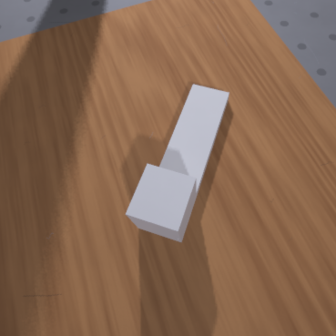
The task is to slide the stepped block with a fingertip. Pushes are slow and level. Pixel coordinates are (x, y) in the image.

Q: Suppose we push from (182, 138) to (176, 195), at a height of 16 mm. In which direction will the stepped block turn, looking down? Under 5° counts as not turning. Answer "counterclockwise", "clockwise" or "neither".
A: neither
